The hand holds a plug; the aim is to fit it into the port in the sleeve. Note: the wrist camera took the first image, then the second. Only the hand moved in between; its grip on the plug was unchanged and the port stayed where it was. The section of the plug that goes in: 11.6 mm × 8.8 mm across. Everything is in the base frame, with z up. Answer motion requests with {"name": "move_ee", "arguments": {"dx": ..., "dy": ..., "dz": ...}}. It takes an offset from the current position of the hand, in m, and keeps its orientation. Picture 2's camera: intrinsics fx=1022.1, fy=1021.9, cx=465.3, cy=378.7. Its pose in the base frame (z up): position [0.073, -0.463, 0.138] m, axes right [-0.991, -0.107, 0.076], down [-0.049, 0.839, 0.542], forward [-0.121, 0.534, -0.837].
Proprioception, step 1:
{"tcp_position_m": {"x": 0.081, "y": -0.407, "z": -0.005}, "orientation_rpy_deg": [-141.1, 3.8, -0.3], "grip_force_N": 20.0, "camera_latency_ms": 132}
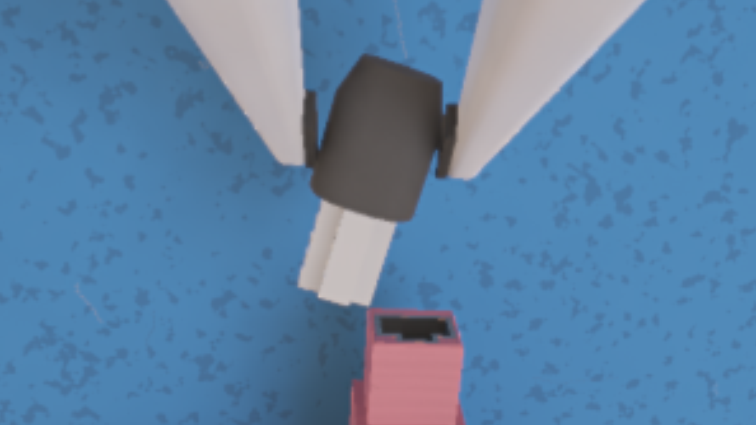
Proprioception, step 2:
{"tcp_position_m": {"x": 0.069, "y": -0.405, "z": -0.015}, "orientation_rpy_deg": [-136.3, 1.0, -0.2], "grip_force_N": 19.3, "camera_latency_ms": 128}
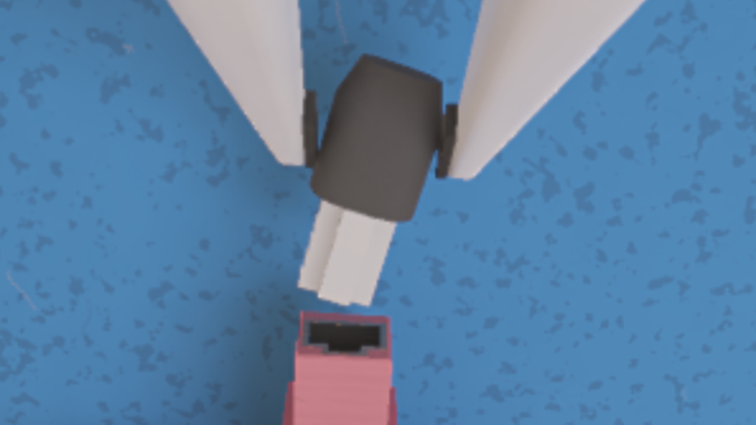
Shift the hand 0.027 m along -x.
{"name": "move_ee", "arguments": {"dx": -0.027, "dy": 0.000, "dz": 0.000}}
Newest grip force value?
19.3 N
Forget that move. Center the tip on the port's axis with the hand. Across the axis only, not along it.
{"name": "move_ee", "arguments": {"dx": -0.002, "dy": 0.000, "dz": 0.000}}
